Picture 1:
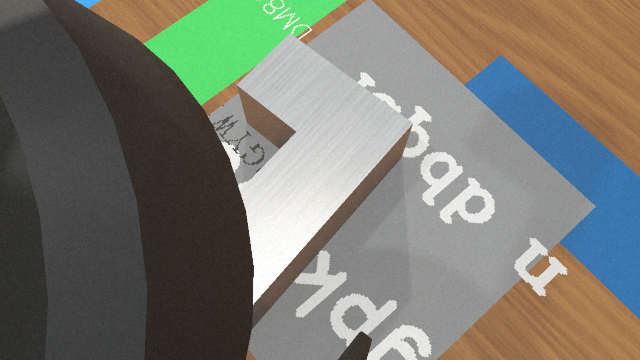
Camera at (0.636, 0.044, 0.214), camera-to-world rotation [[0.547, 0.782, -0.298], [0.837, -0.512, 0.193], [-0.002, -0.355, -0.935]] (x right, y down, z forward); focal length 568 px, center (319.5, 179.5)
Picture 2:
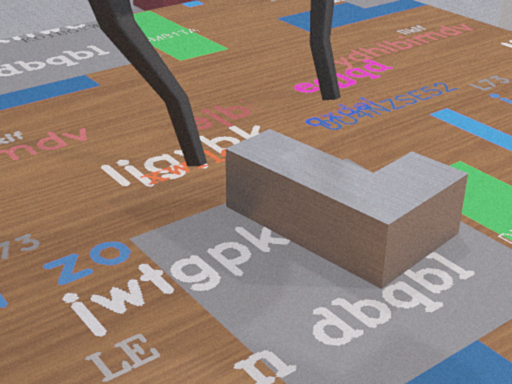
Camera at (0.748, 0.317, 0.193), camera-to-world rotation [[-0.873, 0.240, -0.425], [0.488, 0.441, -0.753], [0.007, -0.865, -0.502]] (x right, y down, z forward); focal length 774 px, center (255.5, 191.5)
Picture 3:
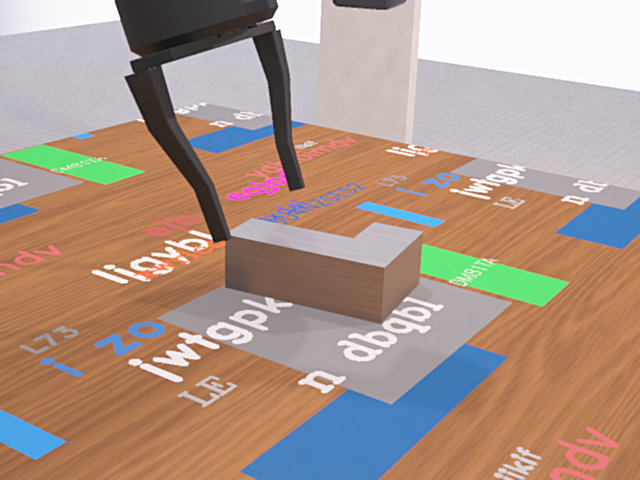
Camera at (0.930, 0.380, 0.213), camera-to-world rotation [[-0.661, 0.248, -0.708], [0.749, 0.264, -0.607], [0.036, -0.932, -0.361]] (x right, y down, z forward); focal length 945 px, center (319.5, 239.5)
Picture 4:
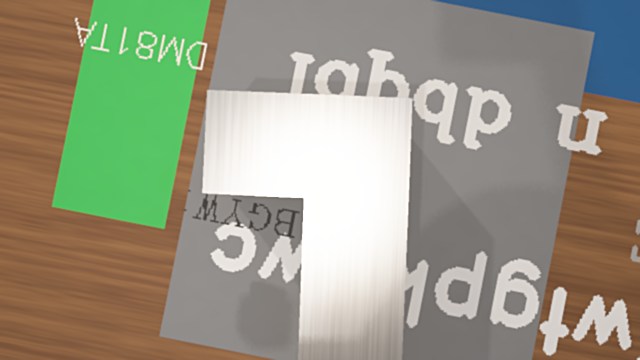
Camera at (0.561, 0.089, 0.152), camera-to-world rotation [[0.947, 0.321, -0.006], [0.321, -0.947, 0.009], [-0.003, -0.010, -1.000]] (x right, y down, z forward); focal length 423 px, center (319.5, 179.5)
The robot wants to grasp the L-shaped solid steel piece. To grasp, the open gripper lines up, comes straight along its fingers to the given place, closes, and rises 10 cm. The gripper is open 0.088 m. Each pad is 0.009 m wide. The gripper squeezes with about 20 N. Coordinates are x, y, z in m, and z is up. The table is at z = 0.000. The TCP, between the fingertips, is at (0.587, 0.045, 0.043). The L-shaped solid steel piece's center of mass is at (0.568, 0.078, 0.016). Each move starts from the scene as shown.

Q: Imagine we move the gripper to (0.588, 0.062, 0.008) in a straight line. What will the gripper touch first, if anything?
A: Nothing

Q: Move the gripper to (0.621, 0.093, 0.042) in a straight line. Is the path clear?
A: Yes.

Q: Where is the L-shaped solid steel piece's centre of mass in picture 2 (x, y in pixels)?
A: (343, 202)

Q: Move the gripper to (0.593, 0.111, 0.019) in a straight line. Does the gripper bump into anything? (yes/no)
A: yes

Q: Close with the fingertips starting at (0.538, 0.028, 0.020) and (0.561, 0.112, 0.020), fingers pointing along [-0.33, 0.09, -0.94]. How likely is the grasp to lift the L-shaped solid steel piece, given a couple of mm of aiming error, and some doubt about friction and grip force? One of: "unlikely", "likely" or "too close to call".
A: unlikely

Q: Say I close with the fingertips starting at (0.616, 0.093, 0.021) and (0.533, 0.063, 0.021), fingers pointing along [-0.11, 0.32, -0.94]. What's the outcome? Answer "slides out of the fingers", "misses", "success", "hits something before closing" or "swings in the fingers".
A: success

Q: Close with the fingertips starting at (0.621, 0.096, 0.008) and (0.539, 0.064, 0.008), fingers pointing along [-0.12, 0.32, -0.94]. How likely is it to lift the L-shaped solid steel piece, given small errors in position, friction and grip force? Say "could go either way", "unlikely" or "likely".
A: likely

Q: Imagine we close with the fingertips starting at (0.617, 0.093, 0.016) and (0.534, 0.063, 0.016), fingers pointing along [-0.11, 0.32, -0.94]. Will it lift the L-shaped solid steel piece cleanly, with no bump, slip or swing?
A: Yes

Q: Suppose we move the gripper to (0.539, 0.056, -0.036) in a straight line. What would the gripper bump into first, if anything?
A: The table
